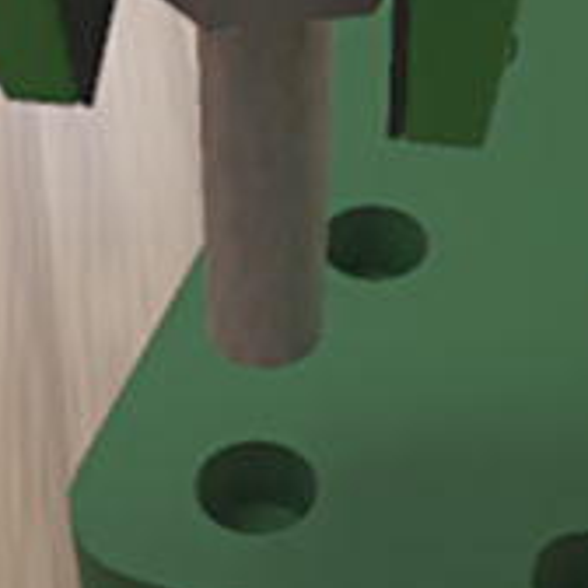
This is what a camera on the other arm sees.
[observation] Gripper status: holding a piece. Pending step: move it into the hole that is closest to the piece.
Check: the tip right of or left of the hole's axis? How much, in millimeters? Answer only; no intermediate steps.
right, 1.1 mm
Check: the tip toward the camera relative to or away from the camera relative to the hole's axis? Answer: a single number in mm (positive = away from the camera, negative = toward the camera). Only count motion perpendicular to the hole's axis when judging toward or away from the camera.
+0.2
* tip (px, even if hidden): (265, 331)
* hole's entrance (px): (256, 486)
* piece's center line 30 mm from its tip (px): (265, 91)
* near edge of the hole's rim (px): (256, 535)
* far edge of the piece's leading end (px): (265, 294)
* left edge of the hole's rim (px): (194, 486)
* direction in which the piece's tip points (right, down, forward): [0.01, 0.57, 0.82]
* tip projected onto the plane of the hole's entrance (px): (265, 485)
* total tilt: 0.0°
